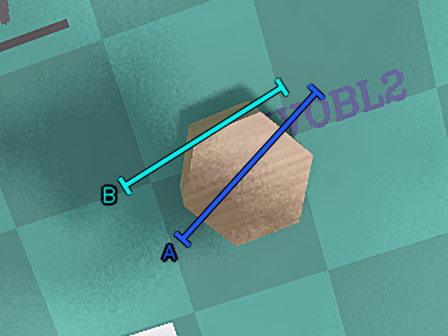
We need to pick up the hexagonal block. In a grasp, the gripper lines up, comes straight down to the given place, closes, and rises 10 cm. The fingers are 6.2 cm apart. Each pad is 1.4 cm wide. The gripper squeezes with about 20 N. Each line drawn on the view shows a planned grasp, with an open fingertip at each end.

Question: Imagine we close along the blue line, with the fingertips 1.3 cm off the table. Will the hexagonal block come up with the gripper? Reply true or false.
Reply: true
